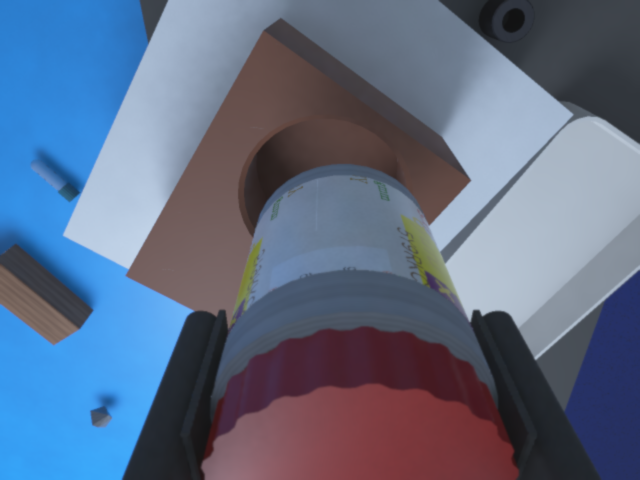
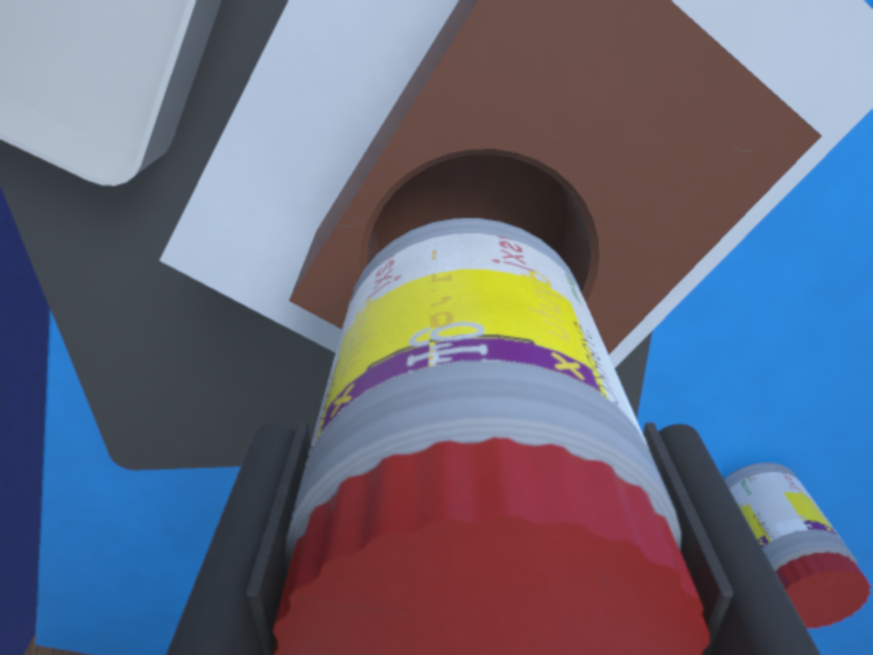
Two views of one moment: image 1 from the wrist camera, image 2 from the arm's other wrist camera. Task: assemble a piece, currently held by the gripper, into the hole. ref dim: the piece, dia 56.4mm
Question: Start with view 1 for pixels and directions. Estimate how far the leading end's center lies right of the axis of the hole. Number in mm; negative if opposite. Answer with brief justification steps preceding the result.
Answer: Leading end at (340, 241), hole at (325, 201)
Gap along the axis ≈ 30.9 mm
Pushed straight in, it lands at (340, 201)
Its miss has a component of 15.1 px right
Scale that way ≈ 2.55 px/mm
Offset = 15.1 / 2.55 = 5.9 mm
Final answer: 5.9

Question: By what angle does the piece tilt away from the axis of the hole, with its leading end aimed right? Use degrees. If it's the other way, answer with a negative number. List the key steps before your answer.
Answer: Leading end at (340, 241)
50 mm back along its center line: (348, 351)
If it were straight, that would be at (343, 350)
The difference has a component of 5.4 px right
At about 4.26 px/mm, that's 5.4 / 4.26 = 1.3 mm
Its back end leans asin(1.3 / 50) = 1° that way, so its leading end points left
Final answer: -1

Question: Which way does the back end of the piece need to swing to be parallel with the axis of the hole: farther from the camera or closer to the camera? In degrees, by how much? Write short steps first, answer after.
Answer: If it were straight, the piece would be seen about 31° from end-on
It's seen about 31° from end-on
Its back end leans 31 - 31 = 0°
Final answer: 0 deg
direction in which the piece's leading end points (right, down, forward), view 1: [0.00, -0.50, 0.86]
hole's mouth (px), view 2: (479, 269)
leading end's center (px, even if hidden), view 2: (465, 325)
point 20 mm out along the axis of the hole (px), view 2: (485, 302)
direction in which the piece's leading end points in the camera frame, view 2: [0.00, -0.50, 0.86]
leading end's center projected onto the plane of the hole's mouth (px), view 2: (458, 270)
